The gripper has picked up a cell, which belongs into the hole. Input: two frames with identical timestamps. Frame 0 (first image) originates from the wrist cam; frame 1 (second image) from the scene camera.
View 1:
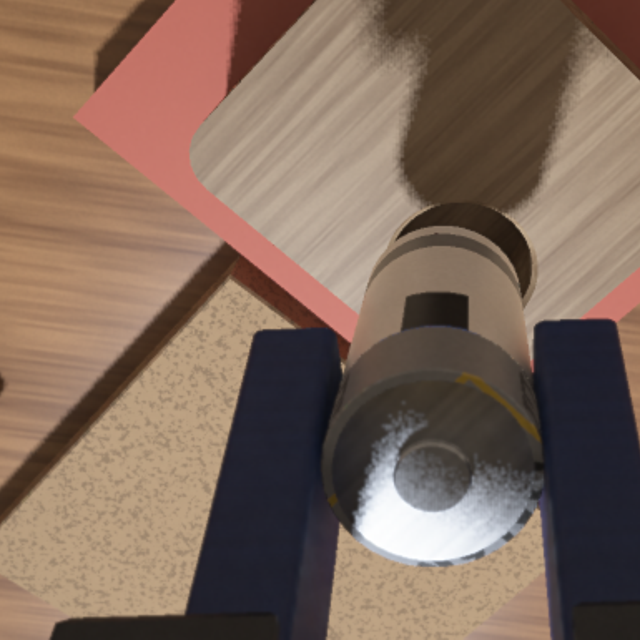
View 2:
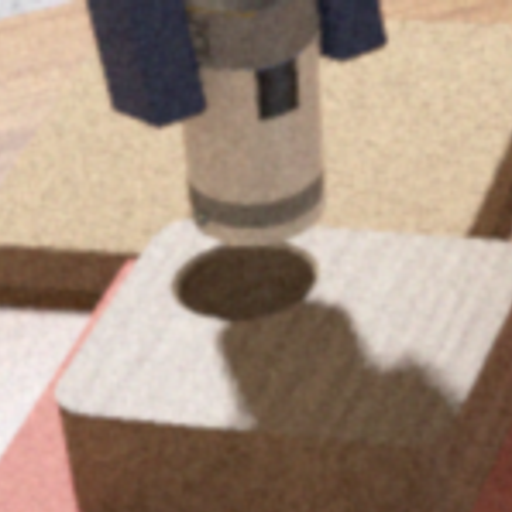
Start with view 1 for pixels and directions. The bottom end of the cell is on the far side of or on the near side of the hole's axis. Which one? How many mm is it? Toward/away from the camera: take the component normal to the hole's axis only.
near side, 3.8 mm
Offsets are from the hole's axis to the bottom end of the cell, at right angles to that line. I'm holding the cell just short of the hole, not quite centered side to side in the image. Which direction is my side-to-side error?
Leftward.
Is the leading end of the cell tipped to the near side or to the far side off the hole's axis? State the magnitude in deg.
far side, 6°
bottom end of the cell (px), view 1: (443, 298)
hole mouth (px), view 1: (460, 270)
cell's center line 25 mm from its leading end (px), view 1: (439, 368)
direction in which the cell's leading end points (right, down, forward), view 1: [-0.01, -0.24, 0.97]
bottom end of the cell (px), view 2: (257, 206)
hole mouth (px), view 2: (245, 279)
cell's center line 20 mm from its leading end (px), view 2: (251, 117)
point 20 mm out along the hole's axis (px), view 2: (234, 188)
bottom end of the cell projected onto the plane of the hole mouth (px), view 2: (266, 283)
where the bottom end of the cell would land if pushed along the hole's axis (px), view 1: (445, 252)
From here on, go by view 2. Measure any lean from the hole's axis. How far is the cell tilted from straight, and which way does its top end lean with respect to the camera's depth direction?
6 degrees, top end toward the camera
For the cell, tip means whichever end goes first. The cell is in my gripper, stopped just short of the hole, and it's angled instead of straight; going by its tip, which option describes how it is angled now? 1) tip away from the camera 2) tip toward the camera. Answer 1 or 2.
1
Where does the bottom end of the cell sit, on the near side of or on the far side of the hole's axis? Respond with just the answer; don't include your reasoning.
near side
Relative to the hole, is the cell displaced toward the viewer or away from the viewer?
Toward the viewer
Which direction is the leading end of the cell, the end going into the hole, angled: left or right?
left
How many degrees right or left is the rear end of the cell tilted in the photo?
2° right.
